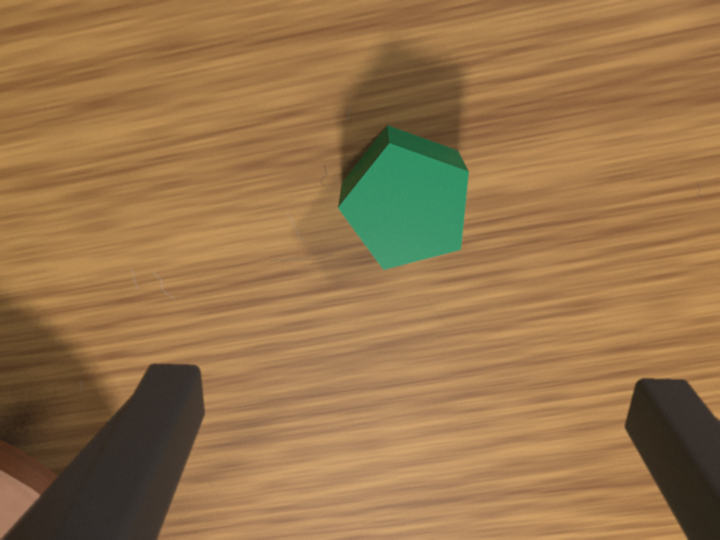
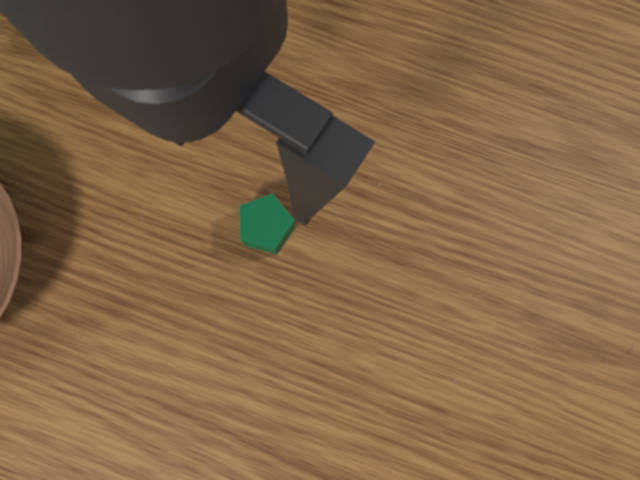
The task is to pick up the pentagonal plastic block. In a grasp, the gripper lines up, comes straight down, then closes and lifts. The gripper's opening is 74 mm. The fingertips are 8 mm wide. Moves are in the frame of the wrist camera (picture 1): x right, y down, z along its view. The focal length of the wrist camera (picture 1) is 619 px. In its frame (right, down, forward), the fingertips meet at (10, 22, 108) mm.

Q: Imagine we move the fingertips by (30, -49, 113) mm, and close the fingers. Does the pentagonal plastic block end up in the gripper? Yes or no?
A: No

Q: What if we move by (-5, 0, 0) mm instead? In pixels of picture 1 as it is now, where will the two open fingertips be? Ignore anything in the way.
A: (173, 390) and (598, 403)

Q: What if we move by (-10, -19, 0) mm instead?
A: (148, 282) and (572, 294)
